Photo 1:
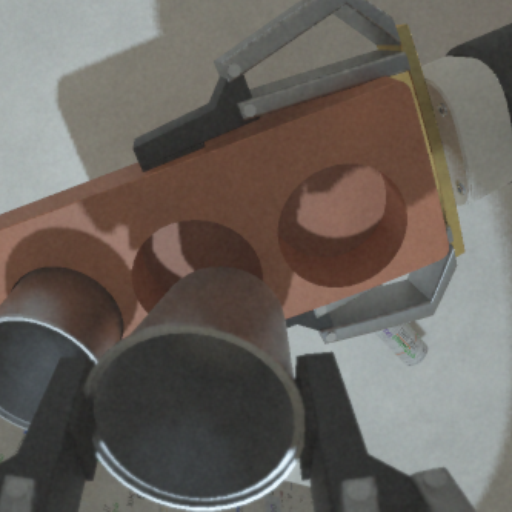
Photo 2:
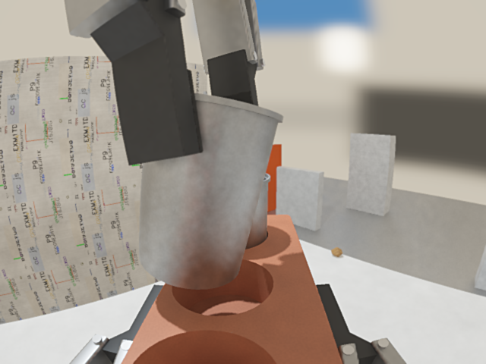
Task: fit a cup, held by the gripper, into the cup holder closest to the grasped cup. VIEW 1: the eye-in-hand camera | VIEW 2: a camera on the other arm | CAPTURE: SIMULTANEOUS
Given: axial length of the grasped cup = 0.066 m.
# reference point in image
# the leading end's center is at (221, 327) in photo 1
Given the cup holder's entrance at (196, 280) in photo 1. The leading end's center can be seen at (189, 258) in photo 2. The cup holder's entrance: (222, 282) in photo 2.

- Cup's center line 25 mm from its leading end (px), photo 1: (212, 357)
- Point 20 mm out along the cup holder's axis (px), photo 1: (194, 309)
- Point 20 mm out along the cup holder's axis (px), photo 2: (218, 245)
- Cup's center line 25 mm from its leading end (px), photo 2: (197, 205)
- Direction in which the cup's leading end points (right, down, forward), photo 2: [-0.20, 0.96, 0.20]
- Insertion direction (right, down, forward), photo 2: [0.04, 0.98, 0.21]
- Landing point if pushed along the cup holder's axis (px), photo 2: (194, 287)
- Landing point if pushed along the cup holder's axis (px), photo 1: (221, 304)
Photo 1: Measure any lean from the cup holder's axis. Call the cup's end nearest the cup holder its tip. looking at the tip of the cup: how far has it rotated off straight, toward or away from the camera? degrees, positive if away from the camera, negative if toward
+12.3°
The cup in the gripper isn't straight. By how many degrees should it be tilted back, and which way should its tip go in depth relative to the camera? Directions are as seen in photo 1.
12.3°, tip toward the camera
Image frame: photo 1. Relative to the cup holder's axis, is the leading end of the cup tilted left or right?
Right
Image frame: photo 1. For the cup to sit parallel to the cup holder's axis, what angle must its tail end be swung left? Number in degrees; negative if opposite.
-6.5
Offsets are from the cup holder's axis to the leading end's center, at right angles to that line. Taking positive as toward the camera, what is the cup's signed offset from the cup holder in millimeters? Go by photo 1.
-9.7 mm
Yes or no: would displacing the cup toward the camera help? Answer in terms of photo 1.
Yes
